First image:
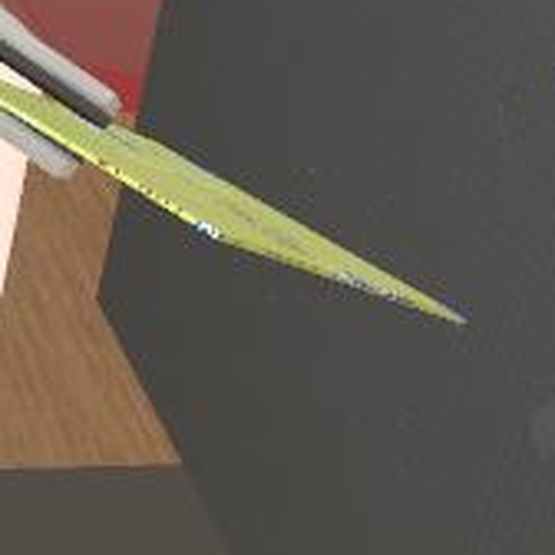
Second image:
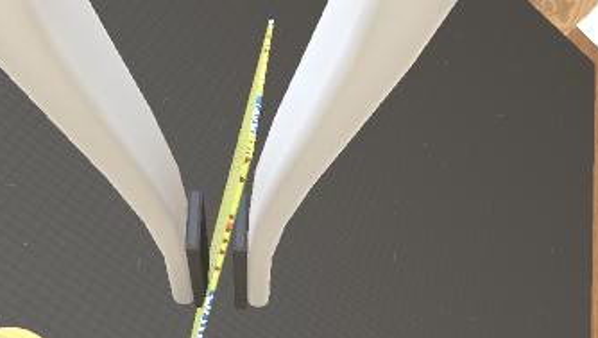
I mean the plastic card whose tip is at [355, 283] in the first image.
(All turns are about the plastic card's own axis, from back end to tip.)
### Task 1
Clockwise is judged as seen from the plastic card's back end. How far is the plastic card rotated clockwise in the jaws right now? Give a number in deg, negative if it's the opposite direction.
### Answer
14
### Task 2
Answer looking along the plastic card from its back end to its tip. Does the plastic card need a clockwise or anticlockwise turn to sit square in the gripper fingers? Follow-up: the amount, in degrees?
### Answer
Anticlockwise, 14°
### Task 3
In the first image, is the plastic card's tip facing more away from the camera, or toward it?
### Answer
Toward
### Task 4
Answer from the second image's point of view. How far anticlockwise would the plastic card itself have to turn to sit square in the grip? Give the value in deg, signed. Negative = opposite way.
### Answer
14
